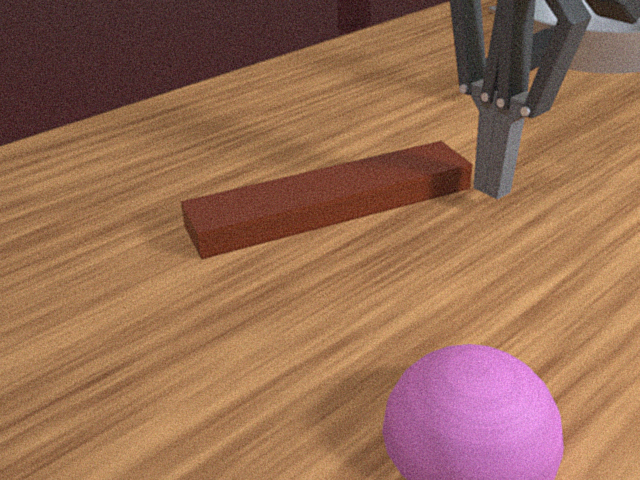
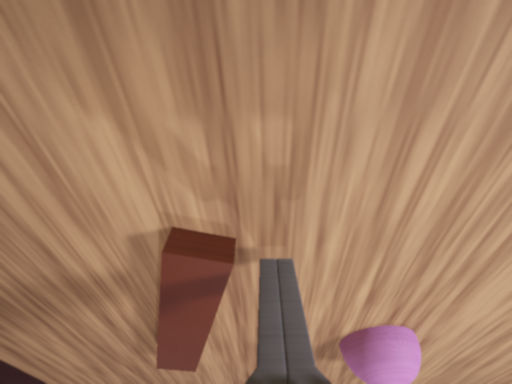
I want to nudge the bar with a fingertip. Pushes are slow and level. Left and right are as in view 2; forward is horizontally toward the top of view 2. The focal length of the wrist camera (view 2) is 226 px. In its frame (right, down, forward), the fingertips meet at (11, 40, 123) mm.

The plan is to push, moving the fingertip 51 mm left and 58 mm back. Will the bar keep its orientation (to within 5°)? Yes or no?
No

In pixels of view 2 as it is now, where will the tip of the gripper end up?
(198, 317)

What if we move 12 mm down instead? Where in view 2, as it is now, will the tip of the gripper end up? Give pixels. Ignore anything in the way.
(274, 248)

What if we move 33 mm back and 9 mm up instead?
(274, 312)
